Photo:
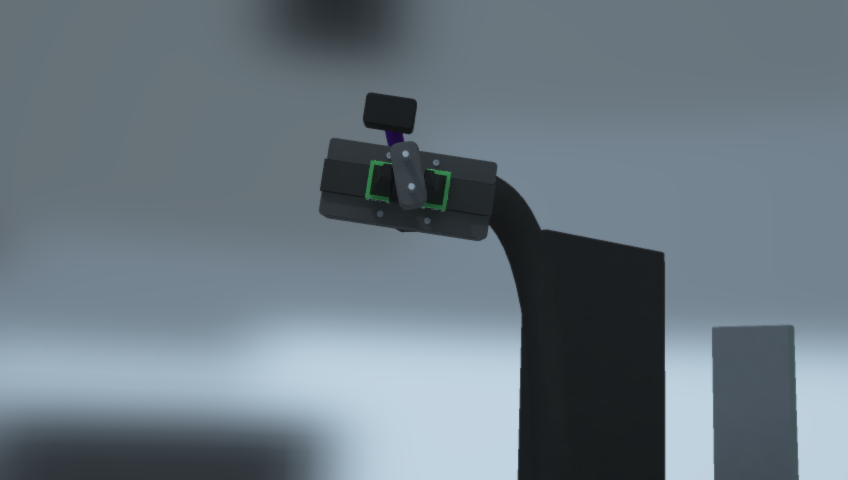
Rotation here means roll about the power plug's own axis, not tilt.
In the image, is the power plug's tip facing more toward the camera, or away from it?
toward
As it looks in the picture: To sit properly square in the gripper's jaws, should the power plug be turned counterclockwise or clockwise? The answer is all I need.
clockwise
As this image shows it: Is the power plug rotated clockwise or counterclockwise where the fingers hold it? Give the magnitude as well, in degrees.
19° counterclockwise
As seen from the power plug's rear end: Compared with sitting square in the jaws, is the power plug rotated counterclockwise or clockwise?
clockwise
